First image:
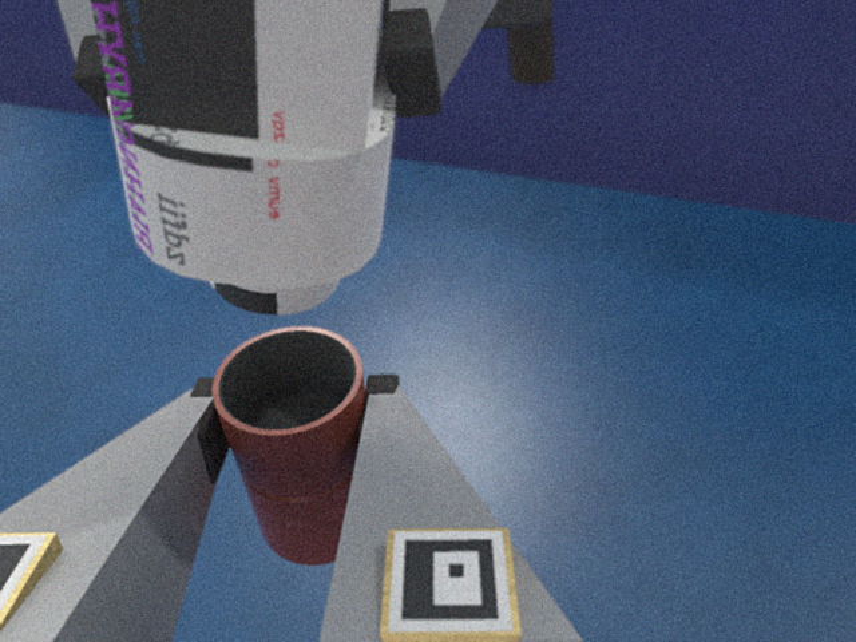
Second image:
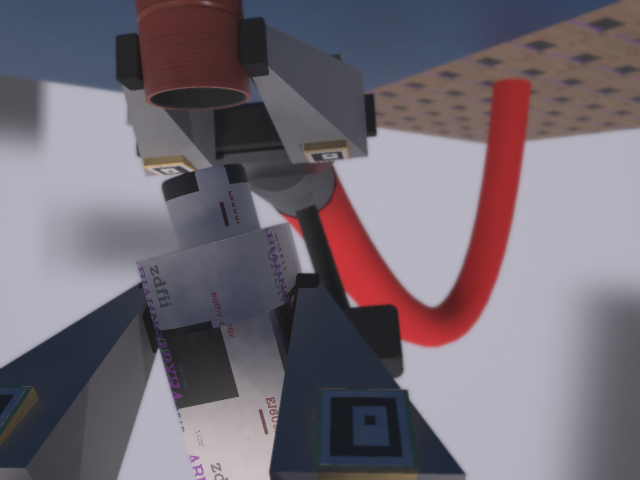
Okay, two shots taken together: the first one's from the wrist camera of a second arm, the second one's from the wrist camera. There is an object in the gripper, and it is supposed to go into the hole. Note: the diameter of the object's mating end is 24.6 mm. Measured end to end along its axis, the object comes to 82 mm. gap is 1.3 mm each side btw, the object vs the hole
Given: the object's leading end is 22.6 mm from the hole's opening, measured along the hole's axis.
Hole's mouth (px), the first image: (288, 376)
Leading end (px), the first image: (276, 273)
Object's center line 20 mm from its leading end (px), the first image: (274, 180)
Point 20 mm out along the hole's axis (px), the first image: (269, 301)
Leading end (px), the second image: (202, 174)
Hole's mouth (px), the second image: (199, 99)
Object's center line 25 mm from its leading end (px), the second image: (225, 257)
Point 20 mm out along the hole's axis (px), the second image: (205, 166)
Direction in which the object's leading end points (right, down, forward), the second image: [-0.25, -0.97, -0.06]
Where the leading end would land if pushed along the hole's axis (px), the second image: (195, 95)
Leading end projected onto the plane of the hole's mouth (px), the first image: (295, 358)
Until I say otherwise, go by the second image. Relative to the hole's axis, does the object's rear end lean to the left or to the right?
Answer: Right
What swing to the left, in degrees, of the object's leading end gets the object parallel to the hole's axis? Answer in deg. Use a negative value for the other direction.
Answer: -9
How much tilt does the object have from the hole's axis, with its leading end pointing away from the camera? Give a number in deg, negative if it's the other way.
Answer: 3
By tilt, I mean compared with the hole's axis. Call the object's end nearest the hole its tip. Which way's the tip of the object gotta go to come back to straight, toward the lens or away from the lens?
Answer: Toward
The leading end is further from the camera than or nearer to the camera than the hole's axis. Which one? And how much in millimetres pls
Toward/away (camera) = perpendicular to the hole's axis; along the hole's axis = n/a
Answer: 5.2 mm nearer
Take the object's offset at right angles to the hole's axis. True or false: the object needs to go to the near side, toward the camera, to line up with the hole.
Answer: False
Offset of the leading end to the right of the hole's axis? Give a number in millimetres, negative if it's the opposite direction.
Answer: -1.1
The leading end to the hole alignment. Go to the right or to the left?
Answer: Right
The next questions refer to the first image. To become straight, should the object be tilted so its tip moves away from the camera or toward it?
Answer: It should be tilted so its tip moves toward the camera.
